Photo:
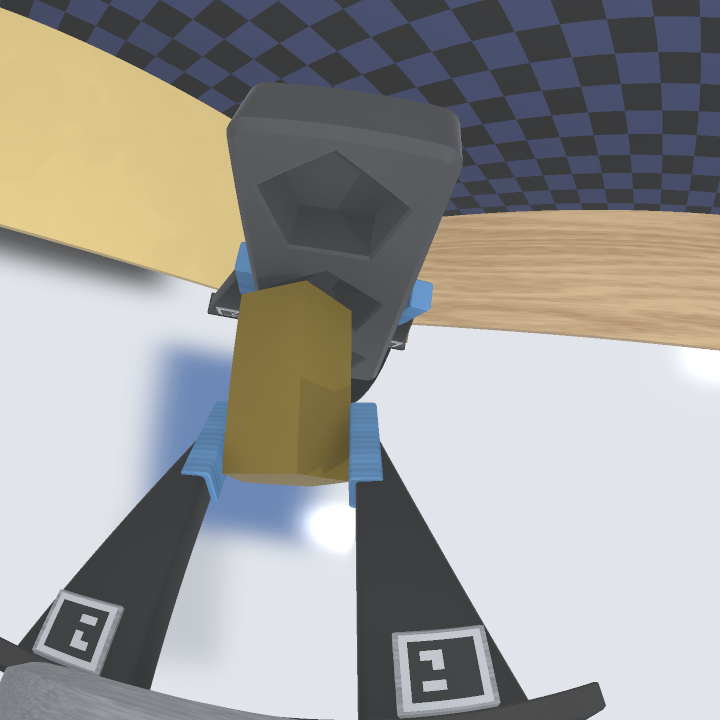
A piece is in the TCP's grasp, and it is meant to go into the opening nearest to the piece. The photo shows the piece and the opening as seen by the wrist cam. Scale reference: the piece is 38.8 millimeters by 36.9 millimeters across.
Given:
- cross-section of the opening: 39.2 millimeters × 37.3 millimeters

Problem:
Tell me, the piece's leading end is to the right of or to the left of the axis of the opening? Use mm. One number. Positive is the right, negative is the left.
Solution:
-10.2

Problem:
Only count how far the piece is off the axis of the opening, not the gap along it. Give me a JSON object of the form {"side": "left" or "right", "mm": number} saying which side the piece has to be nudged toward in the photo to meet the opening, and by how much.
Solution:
{"side": "right", "mm": 10.2}
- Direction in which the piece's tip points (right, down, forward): [-0.01, -0.92, 0.39]
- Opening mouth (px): [324, 305]

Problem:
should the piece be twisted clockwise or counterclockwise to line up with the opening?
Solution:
counterclockwise

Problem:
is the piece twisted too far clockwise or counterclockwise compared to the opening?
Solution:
clockwise
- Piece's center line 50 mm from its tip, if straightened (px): [264, 449]
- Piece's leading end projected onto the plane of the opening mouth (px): [296, 301]

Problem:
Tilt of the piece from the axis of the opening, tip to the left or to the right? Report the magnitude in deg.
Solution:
Left, 8°

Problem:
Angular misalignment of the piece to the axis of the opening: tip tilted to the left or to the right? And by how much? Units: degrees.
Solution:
Left, 8°
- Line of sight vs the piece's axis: 61°
